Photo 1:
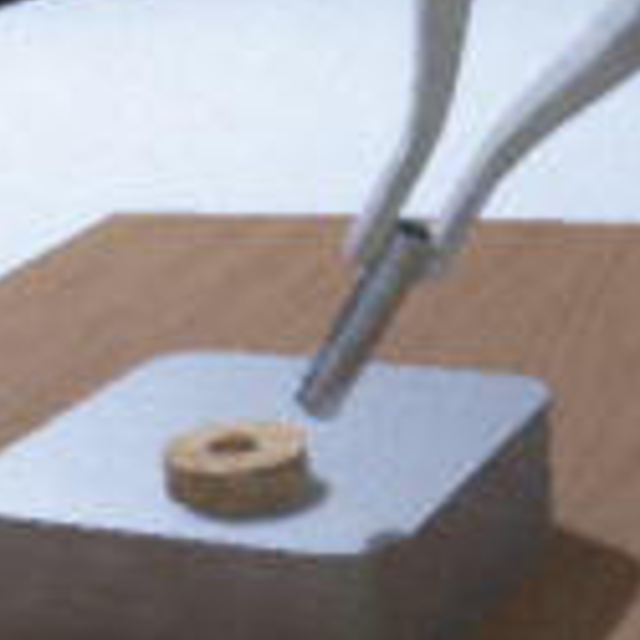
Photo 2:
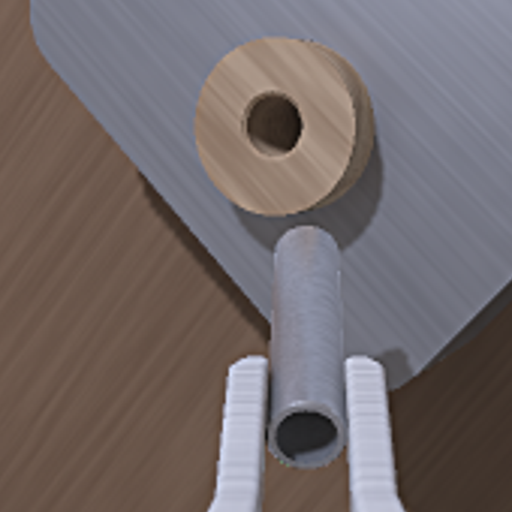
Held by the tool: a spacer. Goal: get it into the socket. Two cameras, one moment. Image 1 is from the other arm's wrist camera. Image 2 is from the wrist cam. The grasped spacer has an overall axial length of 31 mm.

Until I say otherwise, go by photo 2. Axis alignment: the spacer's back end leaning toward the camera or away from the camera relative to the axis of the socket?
toward

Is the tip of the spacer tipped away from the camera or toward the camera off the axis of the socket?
away

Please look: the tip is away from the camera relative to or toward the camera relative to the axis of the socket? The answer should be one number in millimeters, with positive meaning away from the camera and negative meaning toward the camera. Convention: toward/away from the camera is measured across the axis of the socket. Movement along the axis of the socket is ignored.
-6.2

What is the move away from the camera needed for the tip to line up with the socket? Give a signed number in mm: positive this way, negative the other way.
+6.2

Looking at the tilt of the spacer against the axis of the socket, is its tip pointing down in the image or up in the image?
up

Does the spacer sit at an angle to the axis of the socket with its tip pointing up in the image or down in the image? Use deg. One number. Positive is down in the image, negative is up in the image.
-26
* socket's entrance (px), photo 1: (233, 444)
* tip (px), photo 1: (315, 404)
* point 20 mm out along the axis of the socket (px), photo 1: (221, 313)
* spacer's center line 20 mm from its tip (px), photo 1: (379, 292)
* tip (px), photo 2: (306, 254)
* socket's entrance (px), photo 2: (272, 126)
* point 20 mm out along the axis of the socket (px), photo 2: (187, 128)
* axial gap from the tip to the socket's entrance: 8.9 mm
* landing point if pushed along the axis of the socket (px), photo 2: (338, 245)
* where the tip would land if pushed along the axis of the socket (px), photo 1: (320, 464)

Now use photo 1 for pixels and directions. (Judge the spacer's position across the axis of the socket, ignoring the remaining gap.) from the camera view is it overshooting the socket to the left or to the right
to the right

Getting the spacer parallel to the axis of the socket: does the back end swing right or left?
left

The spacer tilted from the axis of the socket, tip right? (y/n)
no
